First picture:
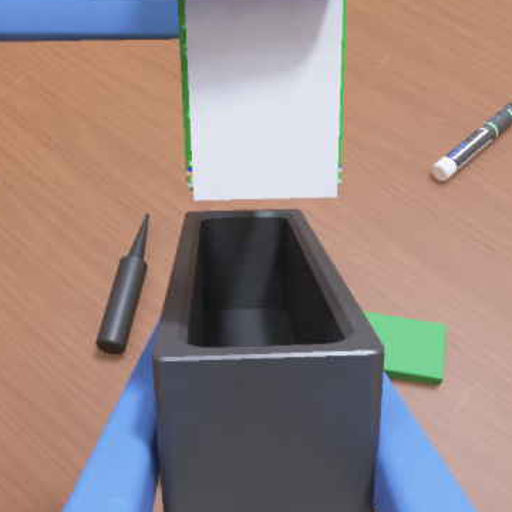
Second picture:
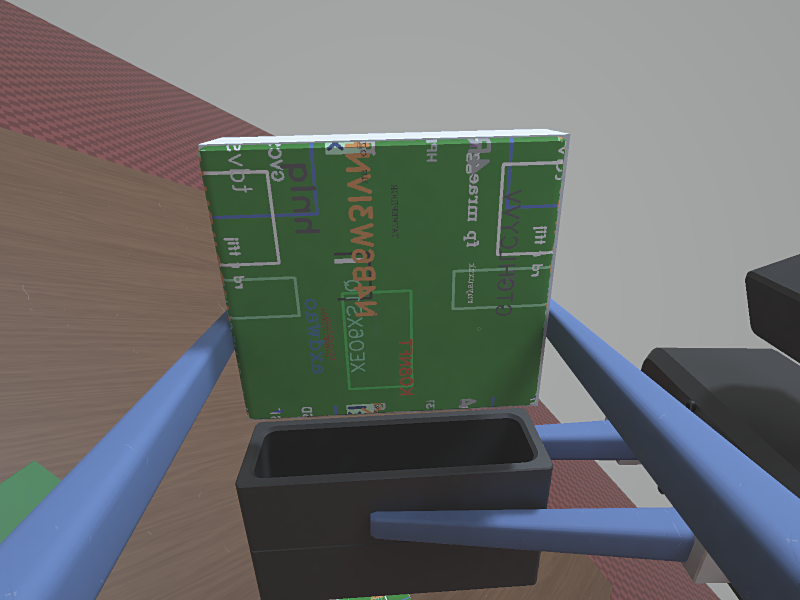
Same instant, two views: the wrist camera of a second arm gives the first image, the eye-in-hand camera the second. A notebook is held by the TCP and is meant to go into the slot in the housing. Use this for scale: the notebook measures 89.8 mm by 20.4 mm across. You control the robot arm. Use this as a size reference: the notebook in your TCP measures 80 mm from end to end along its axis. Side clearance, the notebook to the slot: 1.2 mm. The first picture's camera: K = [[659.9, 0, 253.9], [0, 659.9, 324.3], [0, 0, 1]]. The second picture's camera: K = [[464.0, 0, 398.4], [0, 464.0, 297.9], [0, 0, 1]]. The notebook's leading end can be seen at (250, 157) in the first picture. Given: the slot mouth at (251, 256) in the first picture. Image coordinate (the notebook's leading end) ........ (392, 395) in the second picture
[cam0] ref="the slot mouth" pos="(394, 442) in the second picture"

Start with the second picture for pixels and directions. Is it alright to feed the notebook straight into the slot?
Yes. It's lined up and straight, so guide it straight in.
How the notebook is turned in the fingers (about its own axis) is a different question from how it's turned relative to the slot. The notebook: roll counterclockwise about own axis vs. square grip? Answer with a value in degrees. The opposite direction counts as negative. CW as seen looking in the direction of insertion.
0
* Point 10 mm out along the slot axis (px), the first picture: (251, 207)
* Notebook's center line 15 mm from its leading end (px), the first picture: (248, 73)
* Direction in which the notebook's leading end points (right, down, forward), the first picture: [0.01, 0.93, 0.36]
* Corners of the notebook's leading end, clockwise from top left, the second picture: (261, 386), (518, 373), (536, 405), (248, 421)
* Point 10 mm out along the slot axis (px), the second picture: (393, 419)
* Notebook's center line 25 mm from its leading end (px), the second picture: (390, 327)
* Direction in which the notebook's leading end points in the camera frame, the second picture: [0.02, 0.91, 0.40]
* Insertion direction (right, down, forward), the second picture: [0.02, 0.91, 0.40]
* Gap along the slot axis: 19.6 mm
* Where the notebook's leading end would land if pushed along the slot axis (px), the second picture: (394, 442)
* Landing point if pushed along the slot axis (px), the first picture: (251, 256)
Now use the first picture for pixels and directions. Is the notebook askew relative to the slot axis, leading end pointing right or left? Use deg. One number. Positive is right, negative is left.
0
